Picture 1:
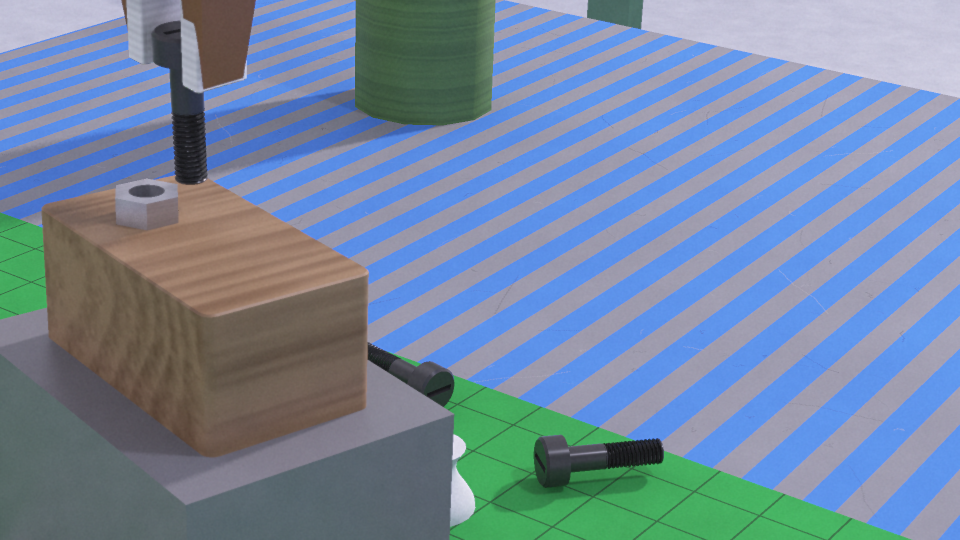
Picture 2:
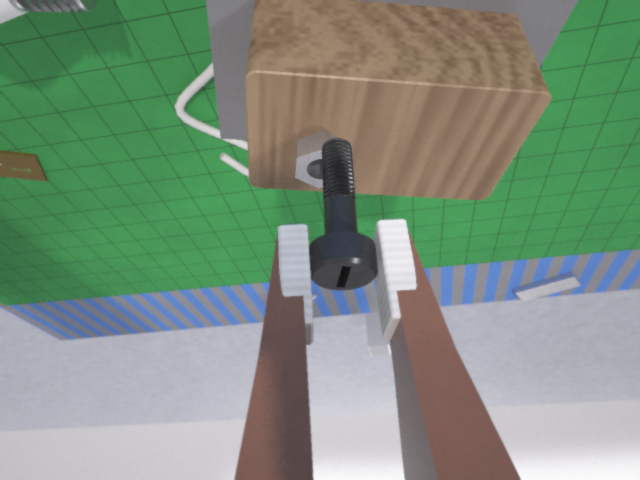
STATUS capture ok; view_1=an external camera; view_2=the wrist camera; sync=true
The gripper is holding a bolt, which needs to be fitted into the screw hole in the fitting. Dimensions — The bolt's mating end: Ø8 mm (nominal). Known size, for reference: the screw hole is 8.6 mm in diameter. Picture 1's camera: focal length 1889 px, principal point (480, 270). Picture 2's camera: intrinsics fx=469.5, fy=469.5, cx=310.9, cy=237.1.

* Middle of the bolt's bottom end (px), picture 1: (191, 179)
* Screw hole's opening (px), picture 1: (146, 191)
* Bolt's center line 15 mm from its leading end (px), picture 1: (188, 120)
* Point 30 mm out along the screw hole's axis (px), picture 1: (142, 70)
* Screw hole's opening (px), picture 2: (321, 169)
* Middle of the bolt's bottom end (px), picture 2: (336, 147)
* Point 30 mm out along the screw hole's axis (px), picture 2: (323, 261)
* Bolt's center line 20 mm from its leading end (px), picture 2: (339, 211)
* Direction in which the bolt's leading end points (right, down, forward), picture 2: [-0.01, -0.85, 0.52]
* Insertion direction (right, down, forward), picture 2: [0.00, -0.83, 0.55]
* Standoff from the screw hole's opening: 1.7 mm
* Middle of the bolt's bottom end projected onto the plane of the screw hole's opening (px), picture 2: (336, 142)
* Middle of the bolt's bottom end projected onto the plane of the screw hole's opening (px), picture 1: (191, 185)
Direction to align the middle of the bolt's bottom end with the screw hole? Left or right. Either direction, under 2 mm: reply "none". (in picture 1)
Left
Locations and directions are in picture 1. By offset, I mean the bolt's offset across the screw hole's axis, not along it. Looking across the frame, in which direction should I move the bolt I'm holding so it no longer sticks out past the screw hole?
To the left.
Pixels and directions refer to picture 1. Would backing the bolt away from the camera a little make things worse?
Yes
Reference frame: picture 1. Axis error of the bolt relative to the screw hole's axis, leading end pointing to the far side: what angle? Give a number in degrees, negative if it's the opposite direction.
+2
